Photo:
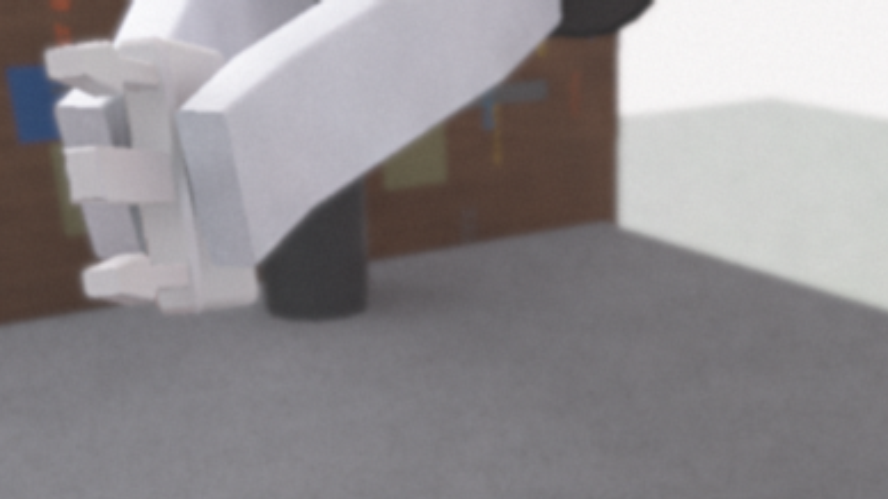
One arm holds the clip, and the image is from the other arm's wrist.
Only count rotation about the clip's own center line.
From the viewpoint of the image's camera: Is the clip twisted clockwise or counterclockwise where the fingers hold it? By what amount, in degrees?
Counterclockwise, 7 deg
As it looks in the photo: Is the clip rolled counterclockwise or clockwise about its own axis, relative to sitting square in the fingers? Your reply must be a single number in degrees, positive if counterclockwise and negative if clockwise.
+7
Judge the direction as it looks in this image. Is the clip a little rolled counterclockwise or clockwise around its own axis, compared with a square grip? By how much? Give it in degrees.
Counterclockwise, 7 deg
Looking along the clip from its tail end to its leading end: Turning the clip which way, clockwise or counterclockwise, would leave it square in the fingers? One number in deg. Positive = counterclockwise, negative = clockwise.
+7
